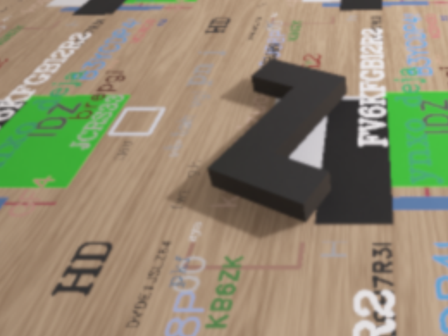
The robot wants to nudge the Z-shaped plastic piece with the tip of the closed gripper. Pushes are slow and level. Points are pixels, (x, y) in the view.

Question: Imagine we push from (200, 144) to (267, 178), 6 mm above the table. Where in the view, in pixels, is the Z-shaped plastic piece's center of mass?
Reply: (286, 125)

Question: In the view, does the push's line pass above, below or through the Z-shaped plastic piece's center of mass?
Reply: Below it

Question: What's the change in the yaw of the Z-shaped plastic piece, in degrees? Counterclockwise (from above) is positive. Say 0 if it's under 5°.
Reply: 27
